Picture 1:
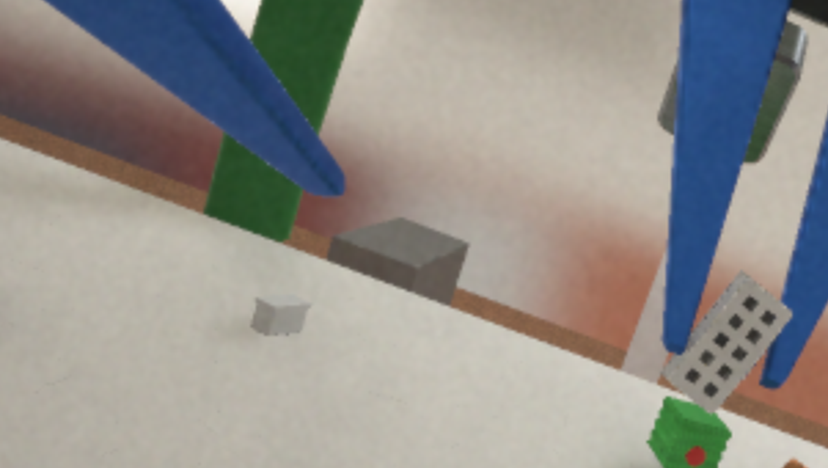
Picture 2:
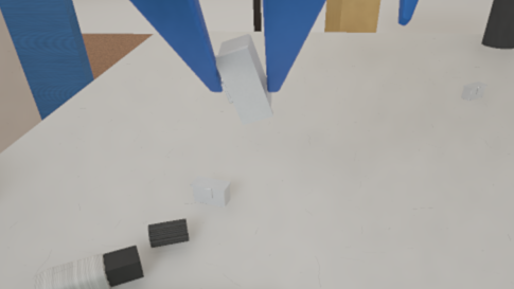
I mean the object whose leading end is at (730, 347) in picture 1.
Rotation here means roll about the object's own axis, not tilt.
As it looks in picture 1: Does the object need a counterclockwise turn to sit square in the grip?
Yes

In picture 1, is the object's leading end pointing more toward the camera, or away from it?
Toward

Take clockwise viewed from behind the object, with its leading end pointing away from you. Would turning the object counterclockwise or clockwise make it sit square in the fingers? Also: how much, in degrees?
Clockwise, 18°

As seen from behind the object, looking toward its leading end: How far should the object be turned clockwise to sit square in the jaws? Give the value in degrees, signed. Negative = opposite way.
18

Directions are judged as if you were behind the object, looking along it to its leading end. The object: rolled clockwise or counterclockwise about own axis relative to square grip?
Counterclockwise
